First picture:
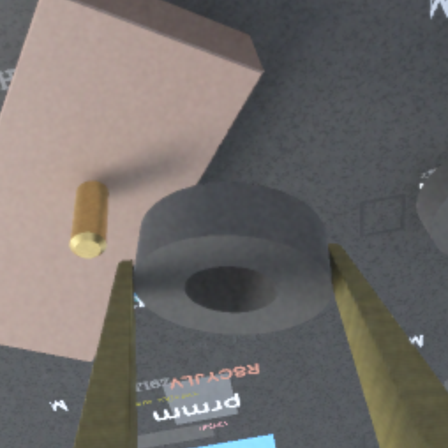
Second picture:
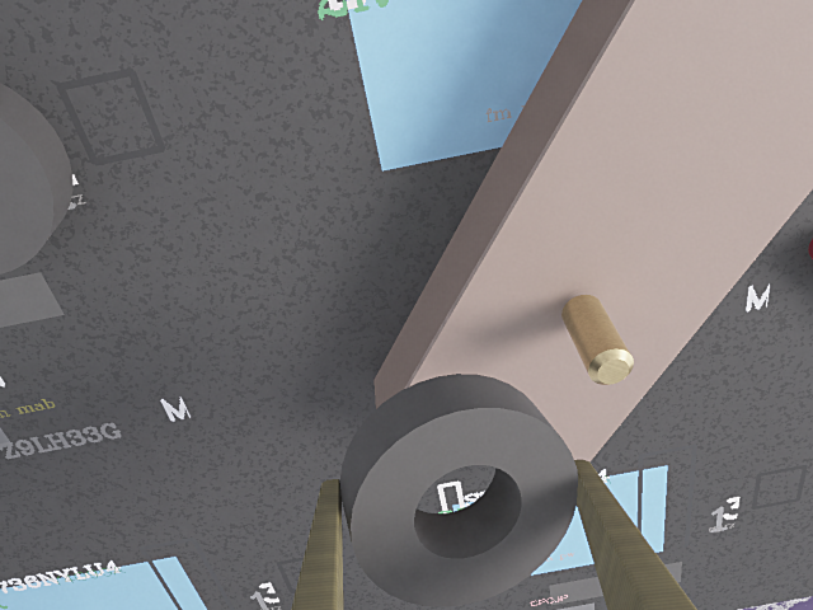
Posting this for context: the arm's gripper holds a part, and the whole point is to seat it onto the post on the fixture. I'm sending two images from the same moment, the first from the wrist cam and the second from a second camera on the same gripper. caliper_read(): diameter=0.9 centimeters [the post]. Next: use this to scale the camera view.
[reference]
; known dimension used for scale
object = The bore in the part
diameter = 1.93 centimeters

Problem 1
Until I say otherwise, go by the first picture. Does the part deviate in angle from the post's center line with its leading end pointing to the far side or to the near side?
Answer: Near side
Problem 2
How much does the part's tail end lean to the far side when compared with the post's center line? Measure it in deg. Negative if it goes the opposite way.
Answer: 12
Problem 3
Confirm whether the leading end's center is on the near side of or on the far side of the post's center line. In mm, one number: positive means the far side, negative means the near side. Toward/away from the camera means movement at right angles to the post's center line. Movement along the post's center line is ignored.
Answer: -12.3
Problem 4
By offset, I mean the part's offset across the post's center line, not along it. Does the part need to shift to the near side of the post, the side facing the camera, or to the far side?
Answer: far
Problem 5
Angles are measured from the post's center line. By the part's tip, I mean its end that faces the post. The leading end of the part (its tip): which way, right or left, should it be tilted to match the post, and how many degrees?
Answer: Left, 9°
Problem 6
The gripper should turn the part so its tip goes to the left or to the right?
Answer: So the tip goes to the left.
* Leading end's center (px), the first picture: (231, 238)
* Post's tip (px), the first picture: (87, 249)
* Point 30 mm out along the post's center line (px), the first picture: (78, 360)
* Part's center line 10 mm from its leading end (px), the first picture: (231, 279)
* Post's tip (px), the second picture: (613, 371)
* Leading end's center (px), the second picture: (447, 470)
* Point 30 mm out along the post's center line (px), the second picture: (675, 491)
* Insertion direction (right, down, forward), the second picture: [-0.08, -0.55, 0.83]
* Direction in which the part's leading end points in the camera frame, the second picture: [-0.23, -0.36, 0.90]
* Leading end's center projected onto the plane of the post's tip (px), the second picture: (440, 428)
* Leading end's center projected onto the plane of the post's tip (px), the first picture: (225, 204)
